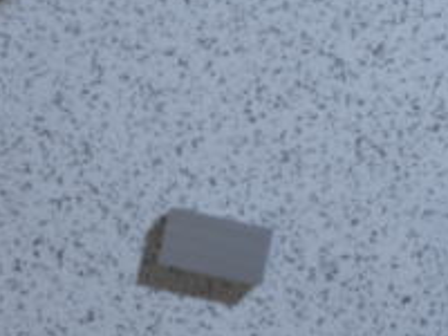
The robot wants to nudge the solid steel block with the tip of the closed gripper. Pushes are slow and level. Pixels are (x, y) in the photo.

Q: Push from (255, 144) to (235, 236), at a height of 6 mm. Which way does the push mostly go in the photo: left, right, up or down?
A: down

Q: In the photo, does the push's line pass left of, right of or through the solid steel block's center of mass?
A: Right of it

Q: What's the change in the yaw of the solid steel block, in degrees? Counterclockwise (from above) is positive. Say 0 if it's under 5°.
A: -15
